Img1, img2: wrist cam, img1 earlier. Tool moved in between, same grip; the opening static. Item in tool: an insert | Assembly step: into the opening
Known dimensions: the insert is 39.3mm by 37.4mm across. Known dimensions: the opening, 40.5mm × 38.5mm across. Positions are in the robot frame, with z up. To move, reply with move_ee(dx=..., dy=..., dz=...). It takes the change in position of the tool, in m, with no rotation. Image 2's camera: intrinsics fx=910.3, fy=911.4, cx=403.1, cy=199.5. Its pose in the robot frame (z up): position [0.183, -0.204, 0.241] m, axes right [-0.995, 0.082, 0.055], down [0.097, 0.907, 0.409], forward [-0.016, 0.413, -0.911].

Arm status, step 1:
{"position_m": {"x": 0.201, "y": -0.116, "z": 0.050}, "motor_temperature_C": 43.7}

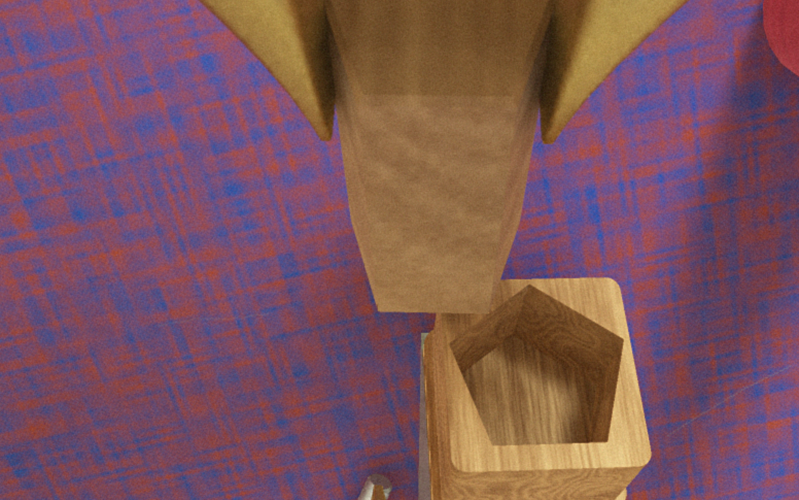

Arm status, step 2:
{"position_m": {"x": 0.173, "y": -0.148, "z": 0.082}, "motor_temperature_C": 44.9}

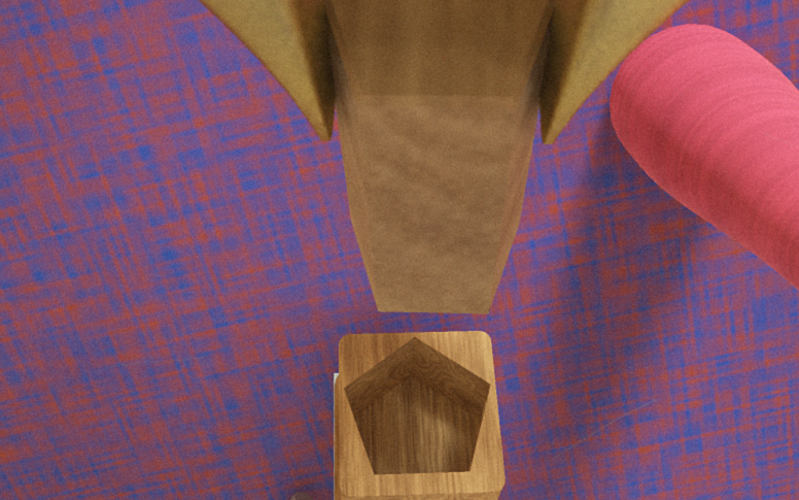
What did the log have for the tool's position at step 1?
{"x": 0.201, "y": -0.116, "z": 0.050}
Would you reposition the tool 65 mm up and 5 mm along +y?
move_ee(dx=0.000, dy=0.005, dz=0.065)
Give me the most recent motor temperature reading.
44.9 C
